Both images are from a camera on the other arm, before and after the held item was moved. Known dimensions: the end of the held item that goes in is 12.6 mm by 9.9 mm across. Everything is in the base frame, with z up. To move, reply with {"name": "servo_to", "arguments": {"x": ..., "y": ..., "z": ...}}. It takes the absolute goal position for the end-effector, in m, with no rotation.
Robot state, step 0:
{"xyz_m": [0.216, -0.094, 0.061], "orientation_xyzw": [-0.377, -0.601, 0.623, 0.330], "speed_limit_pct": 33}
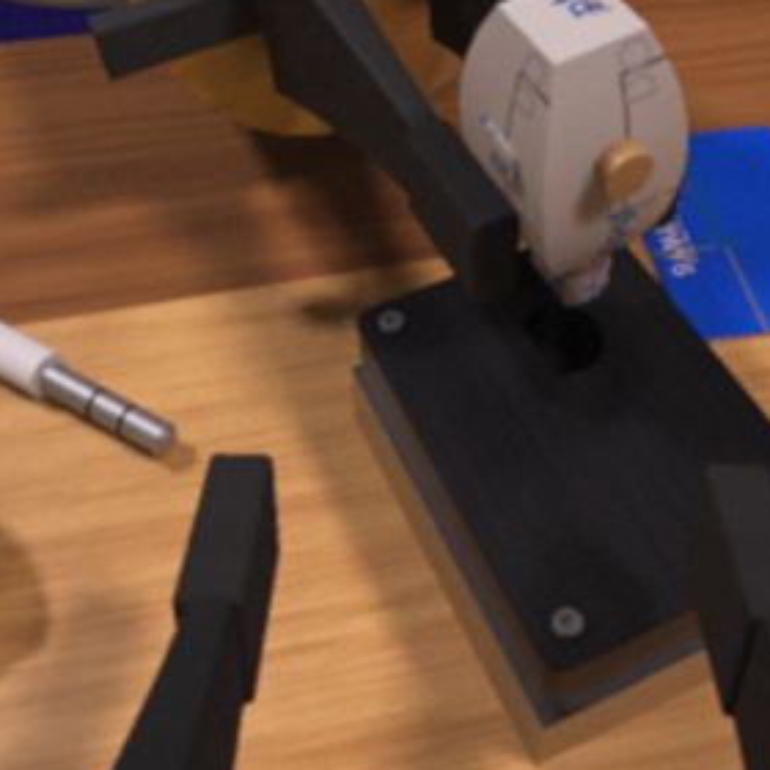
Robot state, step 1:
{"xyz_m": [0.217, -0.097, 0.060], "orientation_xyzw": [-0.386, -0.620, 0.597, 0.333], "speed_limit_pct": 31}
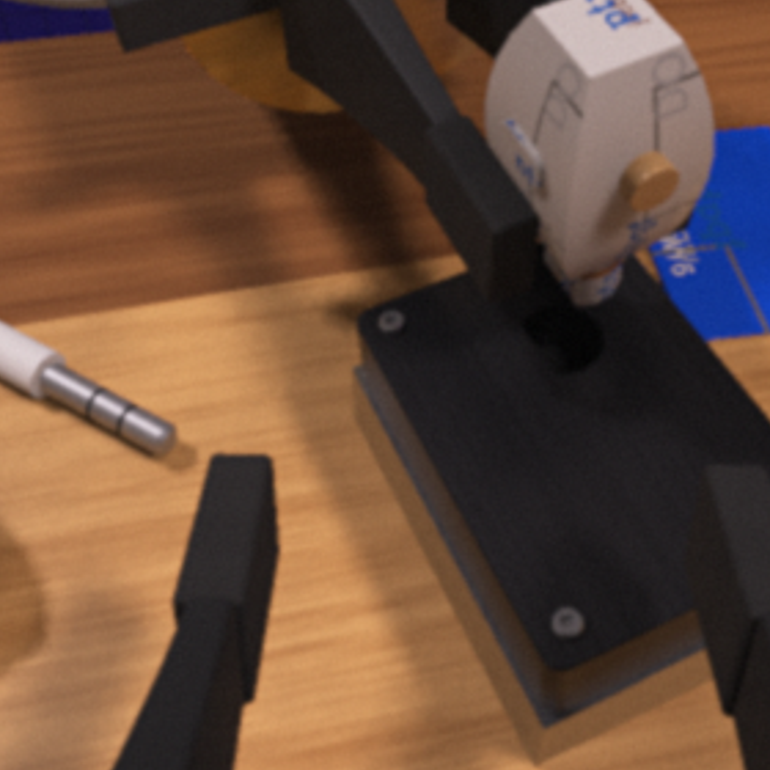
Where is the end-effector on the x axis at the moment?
0.217

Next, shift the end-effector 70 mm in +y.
{"name": "servo_to", "arguments": {"x": 0.217, "y": -0.027, "z": 0.060}}

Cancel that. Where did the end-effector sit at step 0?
[0.216, -0.094, 0.061]
